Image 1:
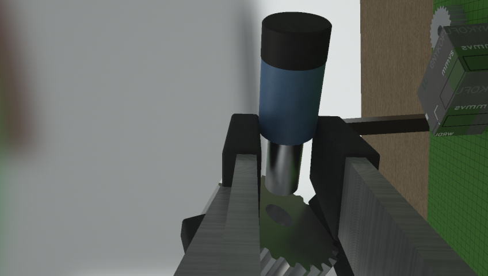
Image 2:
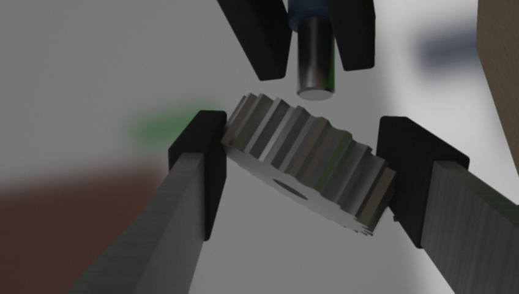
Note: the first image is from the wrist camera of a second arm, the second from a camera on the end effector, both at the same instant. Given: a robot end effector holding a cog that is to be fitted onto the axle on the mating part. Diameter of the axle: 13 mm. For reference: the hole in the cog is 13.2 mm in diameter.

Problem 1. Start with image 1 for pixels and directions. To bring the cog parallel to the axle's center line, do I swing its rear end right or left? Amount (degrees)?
Right, 25.5°
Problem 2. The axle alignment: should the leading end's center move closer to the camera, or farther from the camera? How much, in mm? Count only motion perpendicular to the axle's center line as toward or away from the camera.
Closer, 0.3 mm
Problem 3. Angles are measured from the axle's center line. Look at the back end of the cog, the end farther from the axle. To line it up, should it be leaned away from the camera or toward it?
Away
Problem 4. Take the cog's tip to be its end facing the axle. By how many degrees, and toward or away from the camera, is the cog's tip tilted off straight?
14.3 degrees, away from the camera.
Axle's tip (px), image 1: (281, 185)
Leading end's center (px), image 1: (279, 215)
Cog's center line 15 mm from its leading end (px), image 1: (261, 240)
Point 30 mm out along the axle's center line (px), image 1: (276, 237)
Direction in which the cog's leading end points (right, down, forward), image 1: [0.47, -0.80, -0.36]
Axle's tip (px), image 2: (315, 95)
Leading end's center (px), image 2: (316, 143)
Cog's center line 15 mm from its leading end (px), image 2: (294, 182)
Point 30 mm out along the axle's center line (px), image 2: (315, 184)
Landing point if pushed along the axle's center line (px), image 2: (317, 95)
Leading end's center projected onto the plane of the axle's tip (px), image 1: (282, 185)
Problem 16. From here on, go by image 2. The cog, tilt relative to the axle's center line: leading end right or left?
Right
